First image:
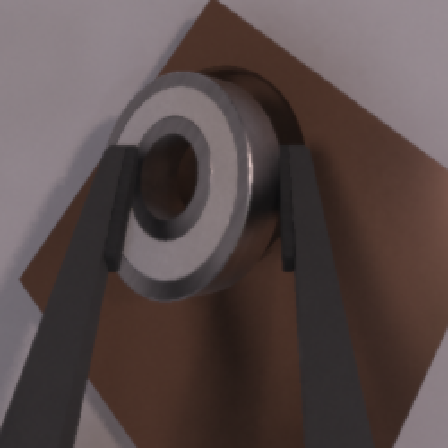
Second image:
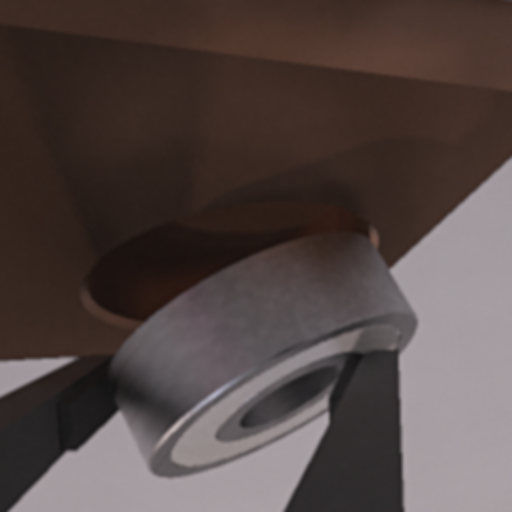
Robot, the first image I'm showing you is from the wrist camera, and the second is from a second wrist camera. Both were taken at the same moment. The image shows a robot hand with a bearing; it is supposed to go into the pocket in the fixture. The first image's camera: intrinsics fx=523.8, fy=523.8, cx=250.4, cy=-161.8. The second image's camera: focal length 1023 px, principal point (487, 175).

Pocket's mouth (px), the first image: (220, 160)
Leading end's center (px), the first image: (204, 176)
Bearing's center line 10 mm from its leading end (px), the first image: (178, 175)
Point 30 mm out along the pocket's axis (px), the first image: (173, 165)
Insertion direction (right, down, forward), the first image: [0.26, 0.48, 0.84]
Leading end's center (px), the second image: (248, 317)
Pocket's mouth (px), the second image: (235, 272)
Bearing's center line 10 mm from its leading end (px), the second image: (280, 376)
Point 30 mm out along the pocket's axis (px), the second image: (273, 469)
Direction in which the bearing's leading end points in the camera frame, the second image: [-0.53, -0.79, 0.33]
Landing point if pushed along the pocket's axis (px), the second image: (237, 263)
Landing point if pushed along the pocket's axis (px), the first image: (216, 174)
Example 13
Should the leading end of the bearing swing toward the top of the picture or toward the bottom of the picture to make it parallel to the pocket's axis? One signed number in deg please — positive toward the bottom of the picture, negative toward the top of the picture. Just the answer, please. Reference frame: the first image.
-5.7
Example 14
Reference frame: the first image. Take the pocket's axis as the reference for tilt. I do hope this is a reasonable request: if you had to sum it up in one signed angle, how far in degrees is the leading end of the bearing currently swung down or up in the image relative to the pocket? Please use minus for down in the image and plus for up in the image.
-5.7°
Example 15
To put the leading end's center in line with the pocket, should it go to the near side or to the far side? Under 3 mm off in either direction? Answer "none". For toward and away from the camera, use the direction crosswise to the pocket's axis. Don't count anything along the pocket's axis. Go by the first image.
none
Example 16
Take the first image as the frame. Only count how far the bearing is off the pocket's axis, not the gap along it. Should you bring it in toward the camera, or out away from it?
In toward the camera
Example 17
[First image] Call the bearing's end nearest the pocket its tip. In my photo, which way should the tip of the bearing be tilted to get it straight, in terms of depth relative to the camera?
Away from the camera
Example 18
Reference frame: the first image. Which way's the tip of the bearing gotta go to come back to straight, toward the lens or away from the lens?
Away
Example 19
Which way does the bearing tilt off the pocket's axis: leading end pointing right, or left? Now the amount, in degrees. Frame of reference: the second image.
Left, 16.1°
